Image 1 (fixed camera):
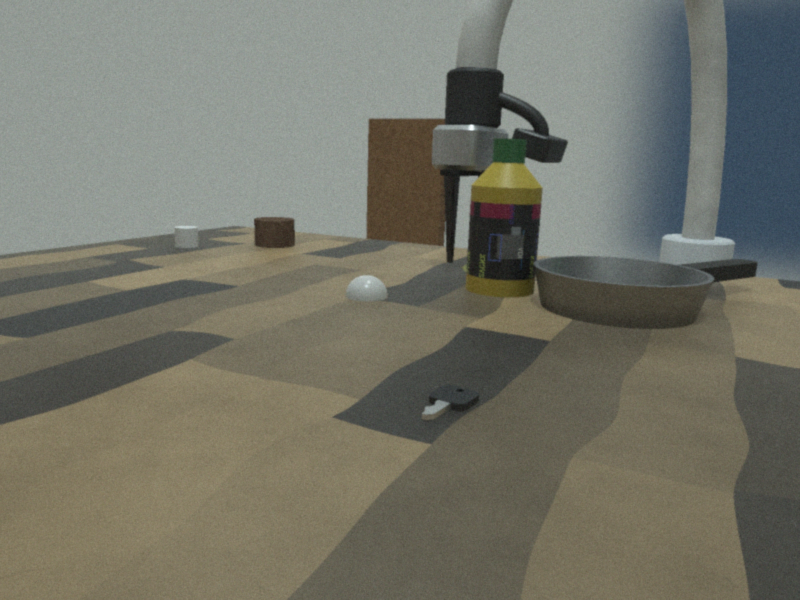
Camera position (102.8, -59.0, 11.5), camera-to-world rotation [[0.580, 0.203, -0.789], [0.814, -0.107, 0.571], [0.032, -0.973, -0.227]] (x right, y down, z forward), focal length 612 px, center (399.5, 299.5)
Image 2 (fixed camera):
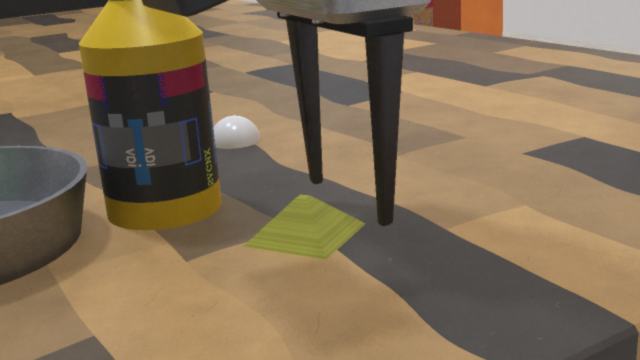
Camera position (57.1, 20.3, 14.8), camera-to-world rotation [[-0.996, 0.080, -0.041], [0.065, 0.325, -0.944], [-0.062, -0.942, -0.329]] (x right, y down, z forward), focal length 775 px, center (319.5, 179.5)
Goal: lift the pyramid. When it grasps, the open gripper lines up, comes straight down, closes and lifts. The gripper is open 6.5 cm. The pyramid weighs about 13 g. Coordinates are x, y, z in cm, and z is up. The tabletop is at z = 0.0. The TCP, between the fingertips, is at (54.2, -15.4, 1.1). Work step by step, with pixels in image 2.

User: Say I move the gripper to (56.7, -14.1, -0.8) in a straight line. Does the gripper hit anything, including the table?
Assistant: Path of the gripper's tip: (348, 201) to (302, 252)
Height above the table: 1.1 cm to -0.8 cm
After 2.1 cm, a finger hits the table at (286, 210).
Answer: Yes
